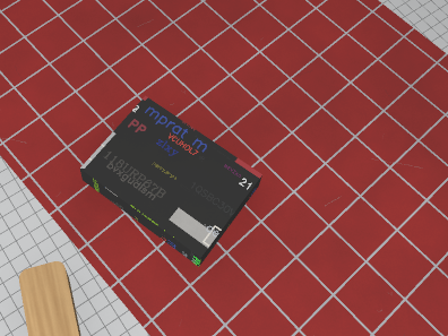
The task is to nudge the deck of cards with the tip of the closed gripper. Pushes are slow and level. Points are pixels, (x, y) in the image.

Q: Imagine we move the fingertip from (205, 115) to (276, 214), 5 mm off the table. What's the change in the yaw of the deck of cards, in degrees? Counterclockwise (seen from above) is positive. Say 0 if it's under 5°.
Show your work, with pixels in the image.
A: In the image, it goes mostly down.
The center of mass is at (171, 177).
The push's line passes right of the center of mass.
Pushing down, right of the center of mass, turns it clockwise.
Answer: -16
